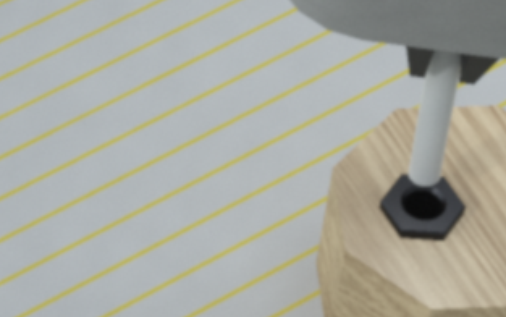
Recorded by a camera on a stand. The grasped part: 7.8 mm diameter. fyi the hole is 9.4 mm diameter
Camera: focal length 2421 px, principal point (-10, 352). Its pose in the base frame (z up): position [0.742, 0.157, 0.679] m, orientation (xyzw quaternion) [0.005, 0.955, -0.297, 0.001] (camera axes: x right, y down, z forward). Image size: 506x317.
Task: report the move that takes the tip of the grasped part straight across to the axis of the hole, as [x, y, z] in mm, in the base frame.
[-0.1, 4.4, 0.0]
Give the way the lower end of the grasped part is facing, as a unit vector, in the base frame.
[-0.02, 0.04, -1.00]
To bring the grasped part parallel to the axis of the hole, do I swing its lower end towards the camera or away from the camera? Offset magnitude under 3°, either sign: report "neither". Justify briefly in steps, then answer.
If it were straight, the grasped part would be seen about 40° from end-on
It's seen about 41° from end-on
Its back end leans 41 - 40 = 1° away from the camera, so its lower end points towards the camera
Answer: neither
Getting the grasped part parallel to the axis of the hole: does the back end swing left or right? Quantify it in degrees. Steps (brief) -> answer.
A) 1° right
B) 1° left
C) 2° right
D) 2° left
Lower end at (424, 174)
30 mm back along its center line: (439, 89)
If it were straight, that would be at (442, 93)
The difference has a component of 3.8 px left
At about 4.35 px/mm, that's 3.8 / 4.35 = 0.9 mm
Its back end leans asin(0.9 / 30) = 2° that way, so its lower end points right
Answer: C
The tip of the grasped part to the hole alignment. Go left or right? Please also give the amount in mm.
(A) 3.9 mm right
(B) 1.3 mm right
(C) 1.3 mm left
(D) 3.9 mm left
B
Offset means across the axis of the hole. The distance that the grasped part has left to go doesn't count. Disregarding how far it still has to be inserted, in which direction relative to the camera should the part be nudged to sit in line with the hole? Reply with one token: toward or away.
toward
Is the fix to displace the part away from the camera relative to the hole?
No
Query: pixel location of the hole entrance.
(423, 202)
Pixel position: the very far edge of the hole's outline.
(426, 188)
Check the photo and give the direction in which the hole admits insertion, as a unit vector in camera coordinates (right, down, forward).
[0.01, 0.57, 0.82]
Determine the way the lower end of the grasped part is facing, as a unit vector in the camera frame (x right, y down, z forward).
[0.03, 0.60, 0.80]
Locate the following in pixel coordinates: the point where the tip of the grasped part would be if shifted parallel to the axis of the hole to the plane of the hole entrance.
(421, 188)
